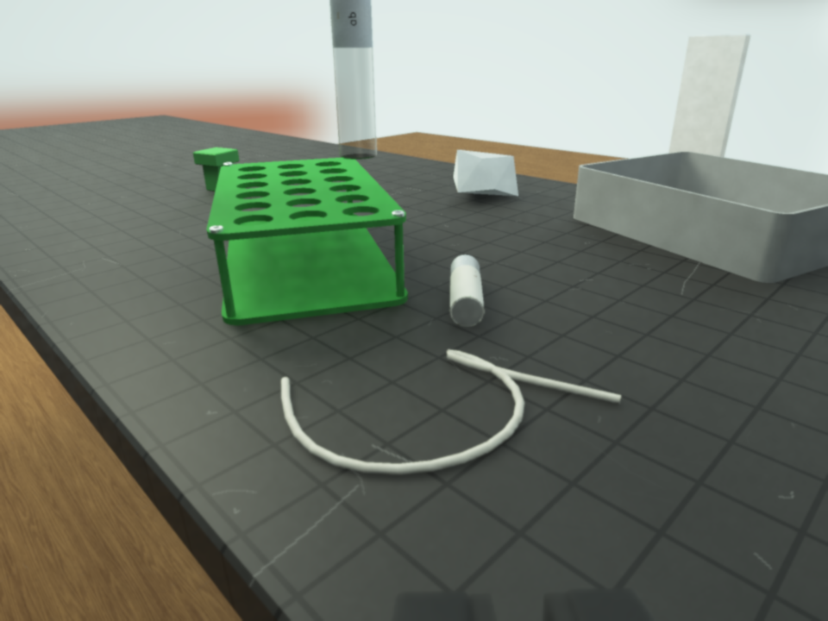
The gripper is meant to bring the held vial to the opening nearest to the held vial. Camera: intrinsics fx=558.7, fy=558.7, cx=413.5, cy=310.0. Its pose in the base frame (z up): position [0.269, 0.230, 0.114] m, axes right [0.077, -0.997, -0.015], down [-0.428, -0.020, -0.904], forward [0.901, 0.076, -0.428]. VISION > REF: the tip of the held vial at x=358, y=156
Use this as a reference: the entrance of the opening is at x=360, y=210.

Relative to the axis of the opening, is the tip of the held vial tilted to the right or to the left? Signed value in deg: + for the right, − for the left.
0
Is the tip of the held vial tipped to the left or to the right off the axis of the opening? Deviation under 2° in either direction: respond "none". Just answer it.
none
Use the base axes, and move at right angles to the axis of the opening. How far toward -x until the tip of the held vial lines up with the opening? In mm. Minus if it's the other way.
+0.1
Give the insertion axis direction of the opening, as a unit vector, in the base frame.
[0.00, 0.00, -1.00]
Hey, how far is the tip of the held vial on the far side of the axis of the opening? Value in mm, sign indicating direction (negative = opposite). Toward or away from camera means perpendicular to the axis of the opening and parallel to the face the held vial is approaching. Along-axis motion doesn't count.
0.0
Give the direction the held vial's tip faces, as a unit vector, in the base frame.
[0.00, 0.01, -1.00]
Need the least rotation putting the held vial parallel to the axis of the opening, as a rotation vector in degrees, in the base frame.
[0, 0, 0]
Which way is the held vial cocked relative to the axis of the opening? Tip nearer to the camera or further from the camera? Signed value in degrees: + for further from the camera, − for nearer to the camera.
0
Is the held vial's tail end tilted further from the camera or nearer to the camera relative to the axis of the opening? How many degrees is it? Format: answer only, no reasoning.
0°
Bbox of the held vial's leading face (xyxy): [341, 153, 375, 159]
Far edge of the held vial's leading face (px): x=358, y=153
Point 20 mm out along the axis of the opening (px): x=358, y=175
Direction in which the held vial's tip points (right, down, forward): [0.01, 0.90, 0.43]
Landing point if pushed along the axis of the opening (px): x=361, y=210
